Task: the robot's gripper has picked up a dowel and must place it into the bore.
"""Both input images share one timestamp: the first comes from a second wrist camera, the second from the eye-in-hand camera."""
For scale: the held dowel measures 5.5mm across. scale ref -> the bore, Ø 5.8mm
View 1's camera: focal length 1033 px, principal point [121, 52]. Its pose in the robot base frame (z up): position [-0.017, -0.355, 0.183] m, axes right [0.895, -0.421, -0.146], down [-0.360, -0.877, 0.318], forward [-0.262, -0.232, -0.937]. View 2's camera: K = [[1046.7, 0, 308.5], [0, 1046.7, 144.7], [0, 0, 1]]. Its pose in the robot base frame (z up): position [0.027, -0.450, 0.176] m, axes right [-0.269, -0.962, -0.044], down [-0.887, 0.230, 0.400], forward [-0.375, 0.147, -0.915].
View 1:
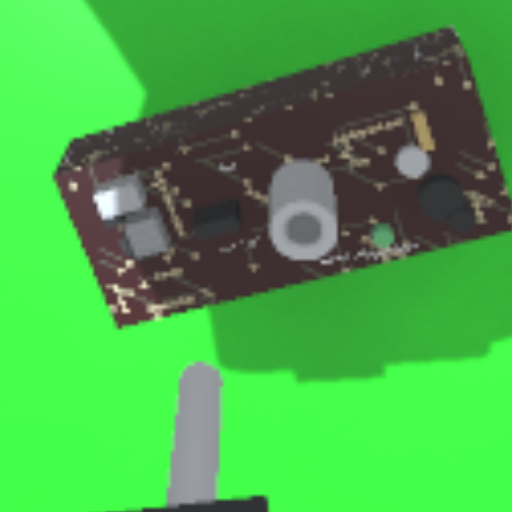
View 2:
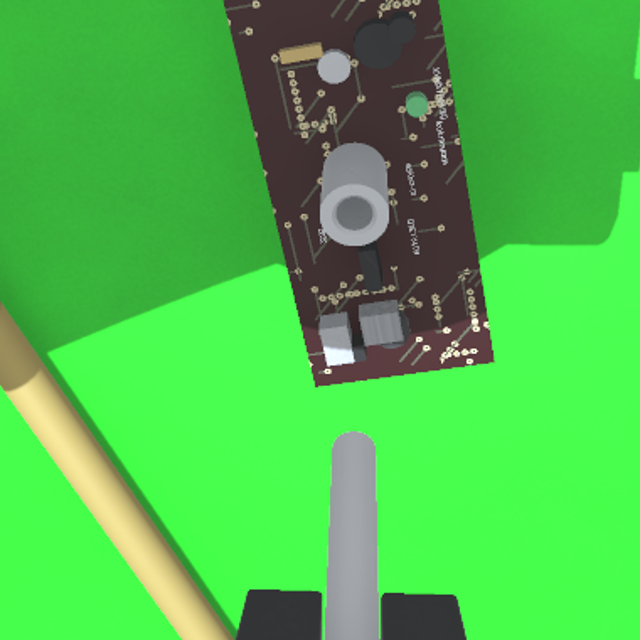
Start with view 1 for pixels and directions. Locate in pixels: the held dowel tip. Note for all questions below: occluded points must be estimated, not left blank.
[201, 377]
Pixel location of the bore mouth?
[303, 231]
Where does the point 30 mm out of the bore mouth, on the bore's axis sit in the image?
[308, 339]
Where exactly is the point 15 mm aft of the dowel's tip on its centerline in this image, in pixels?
[195, 455]
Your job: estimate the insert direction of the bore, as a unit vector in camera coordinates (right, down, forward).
[0.15, -0.32, 0.94]
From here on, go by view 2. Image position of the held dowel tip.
[353, 445]
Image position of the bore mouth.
[354, 215]
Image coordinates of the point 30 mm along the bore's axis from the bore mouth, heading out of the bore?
[353, 324]
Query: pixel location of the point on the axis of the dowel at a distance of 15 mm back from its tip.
[353, 530]
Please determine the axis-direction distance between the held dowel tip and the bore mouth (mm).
36.5
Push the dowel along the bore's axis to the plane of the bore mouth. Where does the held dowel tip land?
[355, 293]
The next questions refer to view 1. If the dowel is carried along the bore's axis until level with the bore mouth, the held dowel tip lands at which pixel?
[217, 240]
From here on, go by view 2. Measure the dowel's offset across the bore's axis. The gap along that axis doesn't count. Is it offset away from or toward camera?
Away
